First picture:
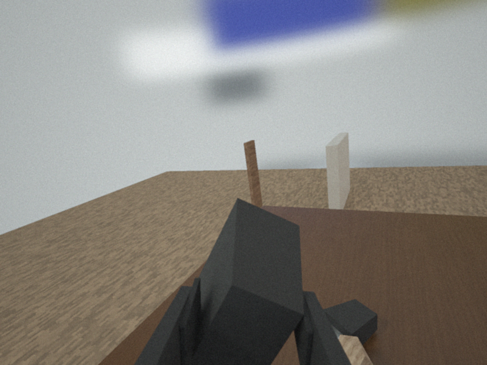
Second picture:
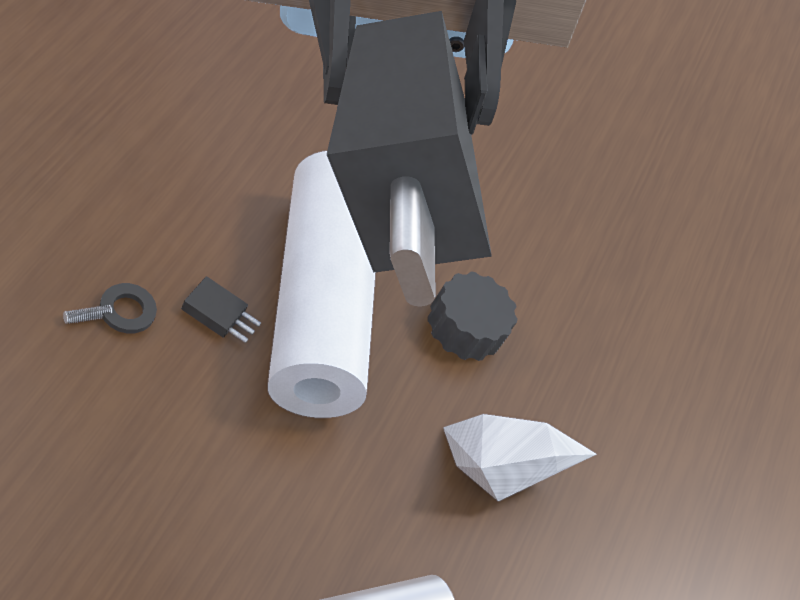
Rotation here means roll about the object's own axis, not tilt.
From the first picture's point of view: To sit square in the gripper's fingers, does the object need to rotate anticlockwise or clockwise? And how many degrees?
24° anticlockwise
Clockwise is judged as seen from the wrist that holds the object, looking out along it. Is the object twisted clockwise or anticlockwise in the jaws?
clockwise
